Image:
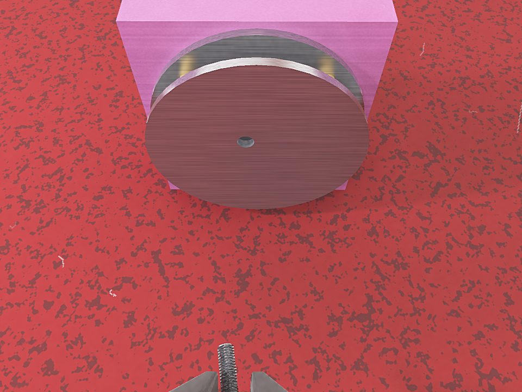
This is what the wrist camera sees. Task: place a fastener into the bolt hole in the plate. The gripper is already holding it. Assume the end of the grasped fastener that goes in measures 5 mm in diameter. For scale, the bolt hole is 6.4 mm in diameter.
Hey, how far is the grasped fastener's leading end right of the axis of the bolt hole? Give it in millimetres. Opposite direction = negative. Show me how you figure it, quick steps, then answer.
Tip at (225, 346), bolt hole at (245, 142)
Gap along the axis ≈ 73.5 mm
Pushed straight in, it lands at (234, 151)
Its miss has a component of 11.0 px left
Scale that way ≈ 2.6 px/mm
Offset = 11.0 / 2.6 = 4.2 mm
=> -4.2
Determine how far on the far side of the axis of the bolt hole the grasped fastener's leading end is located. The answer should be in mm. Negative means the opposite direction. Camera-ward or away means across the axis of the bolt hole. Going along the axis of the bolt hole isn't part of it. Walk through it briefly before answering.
Tip at (225, 346), bolt hole at (245, 142)
Gap along the axis ≈ 73.5 mm
Pushed straight in, it lands at (234, 151)
Its miss has a component of 10.3 px farther from the camera
Scale that way ≈ 1.66 px/mm
Offset = 10.3 / 1.66 = 6.2 mm
=> 6.2
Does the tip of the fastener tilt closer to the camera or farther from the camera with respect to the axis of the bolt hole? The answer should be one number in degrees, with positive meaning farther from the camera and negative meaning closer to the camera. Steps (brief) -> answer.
Tip at (225, 346)
10 mm back along its center line: (228, 381)
If it were straight, that would be at (223, 382)
The difference has a component of 1.0 px closer to the camera
At about 0.57 px/mm, that's 1.0 / 0.57 = 1.8 mm
Its rear end leans asin(1.8 / 10) = 10° that way, so its tip points farther from the camera
=> 10
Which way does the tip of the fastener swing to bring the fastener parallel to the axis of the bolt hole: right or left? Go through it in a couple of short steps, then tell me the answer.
Tip at (225, 346)
10 mm back along its center line: (228, 381)
If it were straight, that would be at (223, 382)
The difference has a component of 4.9 px right
At about 3.54 px/mm, that's 4.9 / 3.54 = 1.4 mm
Its rear end leans asin(1.4 / 10) = 8° that way, so its tip points left
=> right
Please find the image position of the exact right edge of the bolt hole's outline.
(254, 142)
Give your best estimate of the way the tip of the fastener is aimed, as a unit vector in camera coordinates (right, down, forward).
[-0.15, -0.74, 0.66]
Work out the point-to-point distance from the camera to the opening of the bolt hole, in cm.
16.0 cm
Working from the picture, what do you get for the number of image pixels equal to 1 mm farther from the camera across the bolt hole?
1.7
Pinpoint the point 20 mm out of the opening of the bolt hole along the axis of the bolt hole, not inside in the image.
(244, 185)
